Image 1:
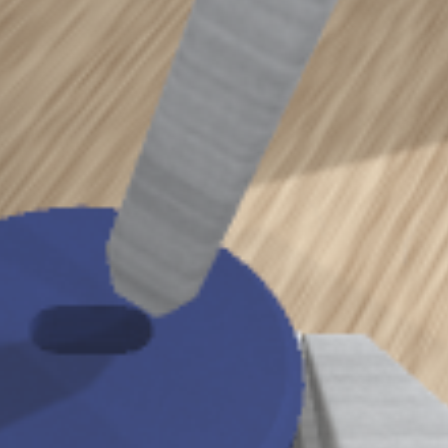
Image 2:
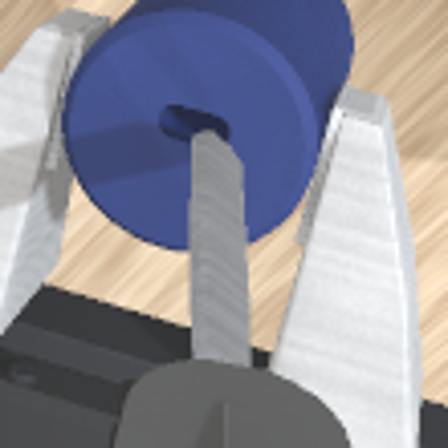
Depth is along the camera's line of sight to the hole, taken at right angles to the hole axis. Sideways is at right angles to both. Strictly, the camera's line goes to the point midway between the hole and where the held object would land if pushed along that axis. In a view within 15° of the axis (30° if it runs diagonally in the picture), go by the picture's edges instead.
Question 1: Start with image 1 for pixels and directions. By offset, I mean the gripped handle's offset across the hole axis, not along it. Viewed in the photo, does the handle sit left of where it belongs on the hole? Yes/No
No

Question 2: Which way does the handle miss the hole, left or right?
right

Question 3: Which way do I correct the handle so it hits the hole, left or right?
left

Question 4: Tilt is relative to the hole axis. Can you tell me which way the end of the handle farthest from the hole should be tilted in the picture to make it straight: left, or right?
Left

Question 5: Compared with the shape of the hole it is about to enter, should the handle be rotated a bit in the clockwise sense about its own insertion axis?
No

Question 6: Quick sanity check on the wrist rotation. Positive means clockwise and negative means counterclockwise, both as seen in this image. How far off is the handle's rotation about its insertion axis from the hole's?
31°

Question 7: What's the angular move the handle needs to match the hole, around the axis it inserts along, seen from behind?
31 degrees counterclockwise
